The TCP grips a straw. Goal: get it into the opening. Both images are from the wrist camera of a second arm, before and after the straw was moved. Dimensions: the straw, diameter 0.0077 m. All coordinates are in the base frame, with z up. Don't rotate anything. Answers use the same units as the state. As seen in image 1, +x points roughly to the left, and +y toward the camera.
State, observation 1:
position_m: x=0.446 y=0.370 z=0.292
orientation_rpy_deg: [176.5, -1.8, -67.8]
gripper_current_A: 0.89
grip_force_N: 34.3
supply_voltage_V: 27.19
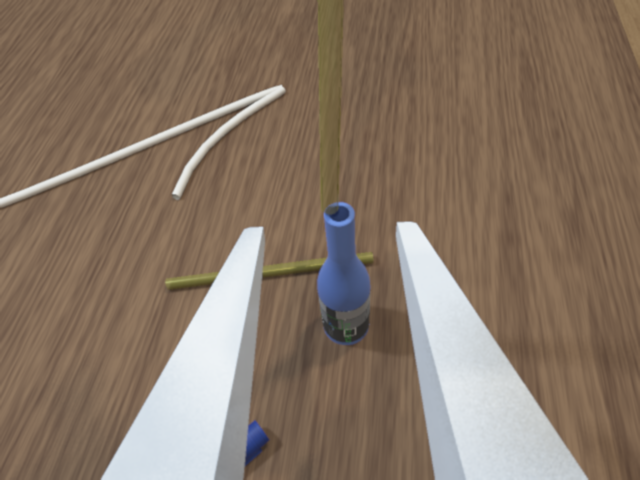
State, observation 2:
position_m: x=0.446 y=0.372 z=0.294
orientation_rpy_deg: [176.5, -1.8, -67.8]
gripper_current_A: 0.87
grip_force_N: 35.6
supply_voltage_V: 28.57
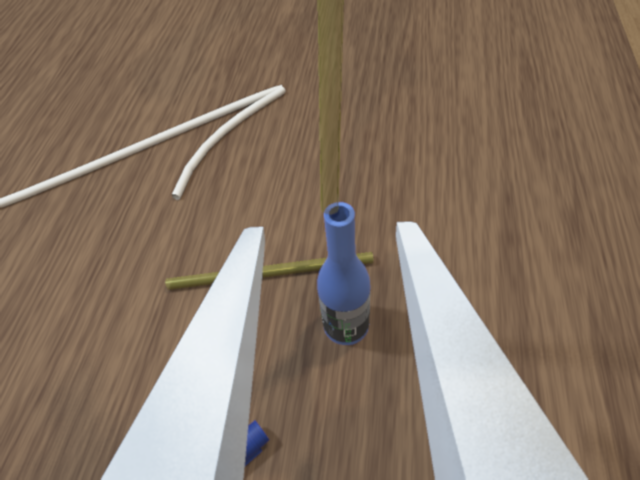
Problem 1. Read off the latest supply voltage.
28.57 V
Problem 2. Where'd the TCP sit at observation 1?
x=0.446 y=0.370 z=0.292
